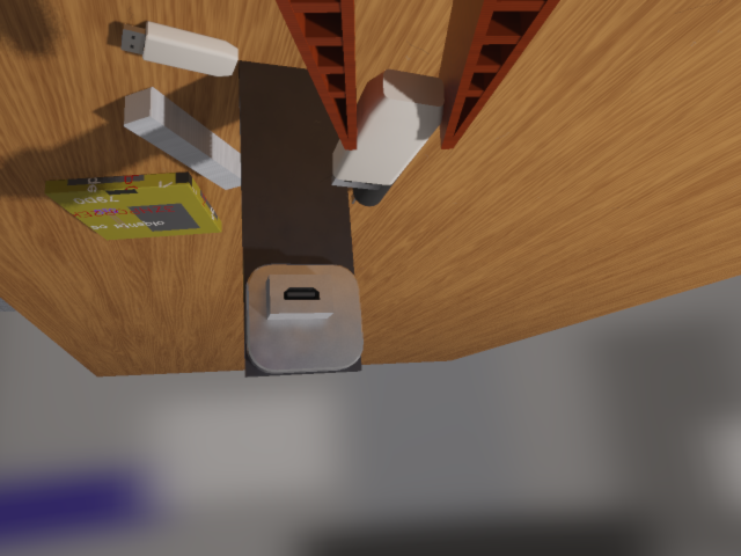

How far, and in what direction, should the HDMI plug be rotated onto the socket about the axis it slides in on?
4 degrees counterclockwise
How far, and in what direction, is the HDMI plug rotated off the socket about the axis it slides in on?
4 degrees clockwise
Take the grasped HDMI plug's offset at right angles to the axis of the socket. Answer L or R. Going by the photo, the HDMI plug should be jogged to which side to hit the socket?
L
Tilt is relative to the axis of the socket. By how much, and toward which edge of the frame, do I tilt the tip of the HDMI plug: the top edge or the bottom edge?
3° toward the bottom edge
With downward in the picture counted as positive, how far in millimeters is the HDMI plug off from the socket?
-16 mm
